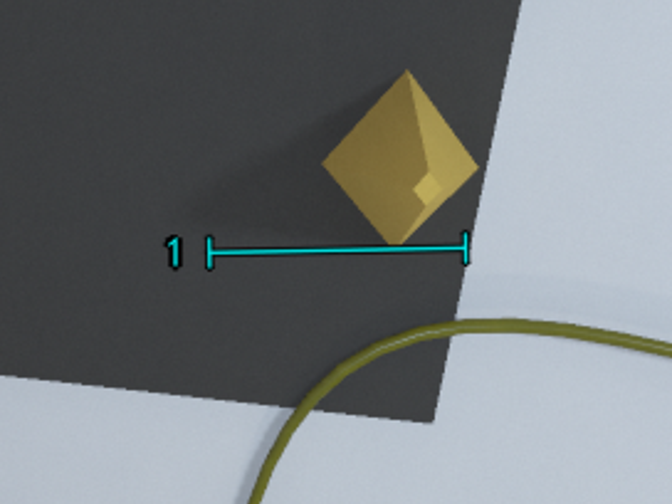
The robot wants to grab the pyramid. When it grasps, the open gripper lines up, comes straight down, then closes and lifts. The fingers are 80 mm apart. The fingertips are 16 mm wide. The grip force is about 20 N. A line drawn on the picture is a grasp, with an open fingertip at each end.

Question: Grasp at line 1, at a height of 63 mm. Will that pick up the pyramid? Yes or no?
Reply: No
